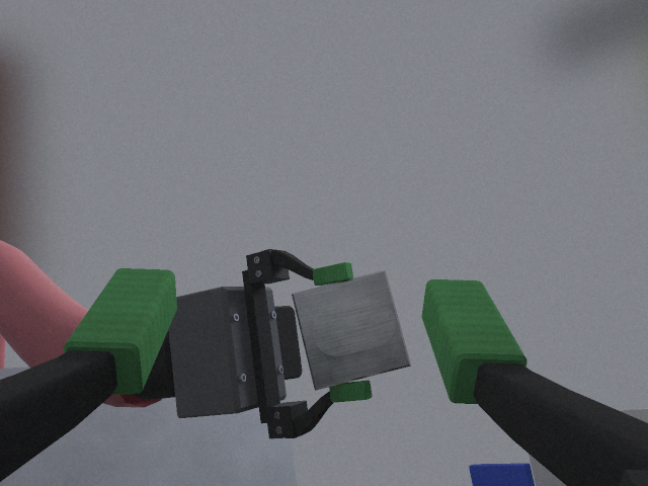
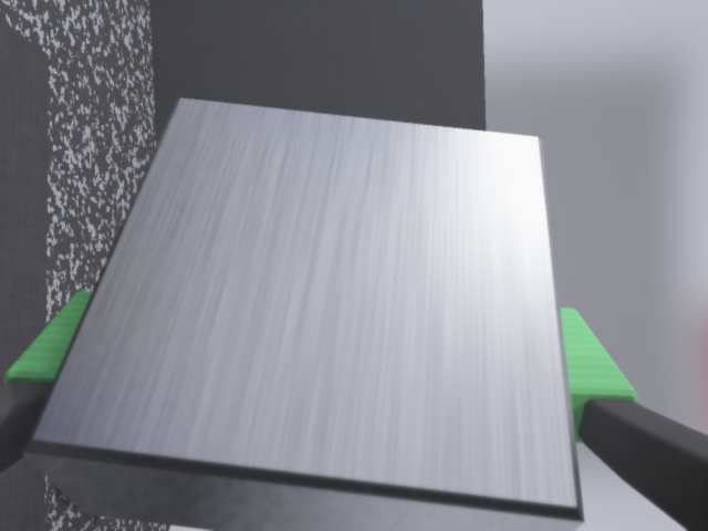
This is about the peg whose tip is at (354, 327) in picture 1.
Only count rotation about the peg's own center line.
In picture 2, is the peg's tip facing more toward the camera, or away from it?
Away

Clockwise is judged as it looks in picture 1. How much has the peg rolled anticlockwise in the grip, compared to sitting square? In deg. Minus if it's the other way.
6
